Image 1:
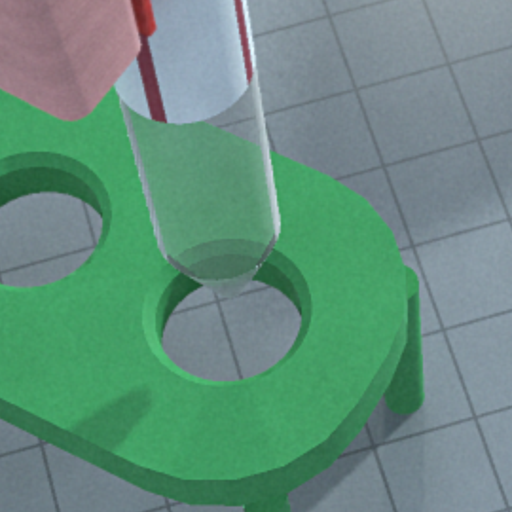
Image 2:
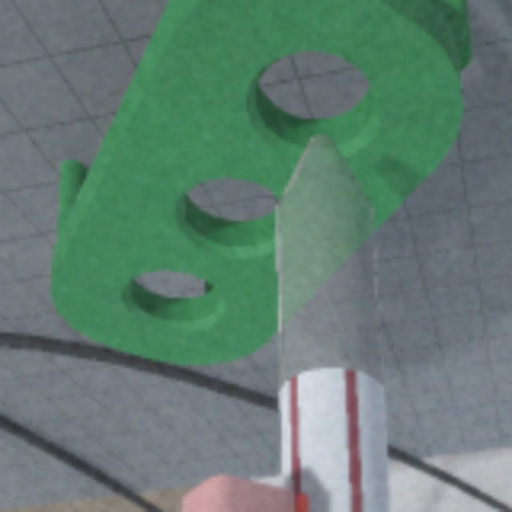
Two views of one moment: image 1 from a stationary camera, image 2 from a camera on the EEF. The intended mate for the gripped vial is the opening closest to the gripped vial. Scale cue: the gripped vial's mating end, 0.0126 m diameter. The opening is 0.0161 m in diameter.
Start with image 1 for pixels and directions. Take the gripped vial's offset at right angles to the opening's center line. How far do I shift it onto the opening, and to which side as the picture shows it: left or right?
1 mm to the left

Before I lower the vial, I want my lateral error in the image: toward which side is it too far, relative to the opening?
The right.

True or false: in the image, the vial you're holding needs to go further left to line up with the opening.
True

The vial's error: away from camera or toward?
Toward the camera.

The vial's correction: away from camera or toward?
Away from the camera.
